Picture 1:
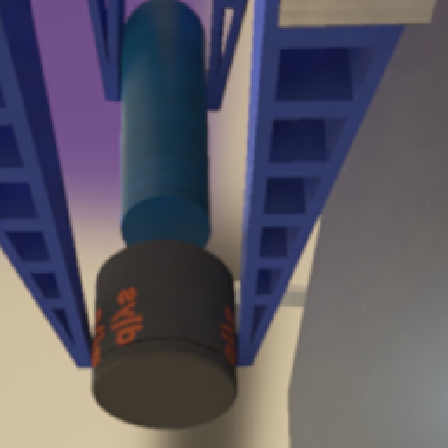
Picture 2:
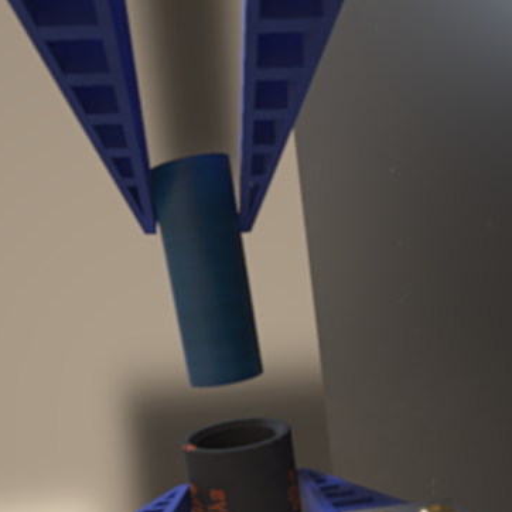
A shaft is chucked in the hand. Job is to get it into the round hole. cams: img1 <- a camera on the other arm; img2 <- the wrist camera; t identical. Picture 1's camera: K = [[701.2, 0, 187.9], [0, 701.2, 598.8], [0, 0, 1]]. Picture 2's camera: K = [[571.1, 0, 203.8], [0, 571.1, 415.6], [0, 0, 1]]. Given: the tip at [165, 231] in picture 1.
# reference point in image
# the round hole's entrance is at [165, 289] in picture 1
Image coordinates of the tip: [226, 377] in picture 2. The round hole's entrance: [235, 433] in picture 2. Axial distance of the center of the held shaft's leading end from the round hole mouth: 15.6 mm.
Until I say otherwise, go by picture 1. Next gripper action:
It's lined up and straight, so push it straight in.
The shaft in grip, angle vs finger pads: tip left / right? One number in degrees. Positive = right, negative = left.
+9.4
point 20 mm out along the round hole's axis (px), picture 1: [166, 212]
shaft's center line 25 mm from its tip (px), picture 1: [165, 140]
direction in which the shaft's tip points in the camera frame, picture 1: [0.01, 0.97, -0.24]
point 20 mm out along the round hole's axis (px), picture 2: [223, 362]
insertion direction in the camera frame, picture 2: [0.17, 0.95, 0.25]
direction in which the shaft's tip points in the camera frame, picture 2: [0.18, 0.95, 0.25]
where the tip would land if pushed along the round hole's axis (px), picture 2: [235, 432]
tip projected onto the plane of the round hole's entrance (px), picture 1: [165, 292]
